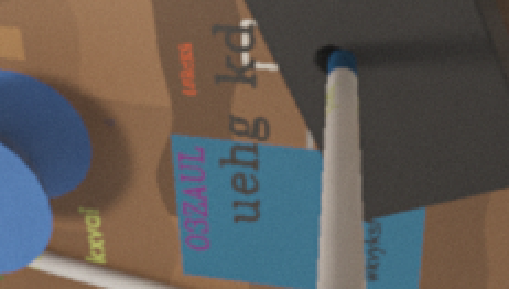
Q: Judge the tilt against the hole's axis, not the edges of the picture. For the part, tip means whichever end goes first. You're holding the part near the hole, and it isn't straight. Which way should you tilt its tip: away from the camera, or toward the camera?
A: toward
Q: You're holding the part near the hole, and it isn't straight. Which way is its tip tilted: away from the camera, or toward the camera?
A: away
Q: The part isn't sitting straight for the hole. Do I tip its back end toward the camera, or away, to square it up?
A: Away
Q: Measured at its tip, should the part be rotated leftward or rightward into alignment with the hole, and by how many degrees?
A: Rightward, 5.3°
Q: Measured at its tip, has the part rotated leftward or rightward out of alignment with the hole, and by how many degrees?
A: Leftward, 5.3°
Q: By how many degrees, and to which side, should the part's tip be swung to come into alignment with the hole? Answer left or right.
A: 5.3 degrees, right
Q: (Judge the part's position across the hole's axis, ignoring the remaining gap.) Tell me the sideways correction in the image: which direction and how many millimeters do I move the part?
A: Left, 2.9 mm
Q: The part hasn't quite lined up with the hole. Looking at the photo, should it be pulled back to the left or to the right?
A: It should be pulled back to the left.
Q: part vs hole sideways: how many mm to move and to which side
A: 2.9 mm, left
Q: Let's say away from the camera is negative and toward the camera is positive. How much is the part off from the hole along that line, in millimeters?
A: +2.4 mm
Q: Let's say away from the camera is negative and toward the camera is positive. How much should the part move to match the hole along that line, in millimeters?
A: -2.4 mm
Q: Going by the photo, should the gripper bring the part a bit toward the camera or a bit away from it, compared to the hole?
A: A bit away from the camera, 2.4 mm.
